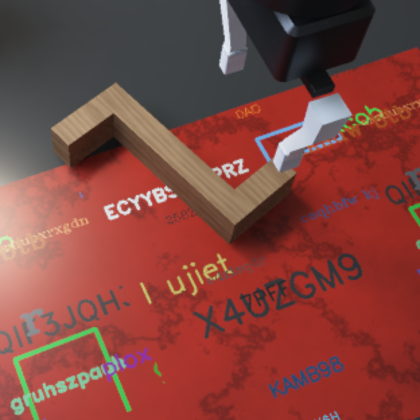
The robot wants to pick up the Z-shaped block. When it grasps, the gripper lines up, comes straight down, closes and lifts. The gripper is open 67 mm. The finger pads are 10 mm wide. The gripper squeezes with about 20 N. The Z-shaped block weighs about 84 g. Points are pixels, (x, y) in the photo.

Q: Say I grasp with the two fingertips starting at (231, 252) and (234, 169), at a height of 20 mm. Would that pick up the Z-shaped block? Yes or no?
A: Yes
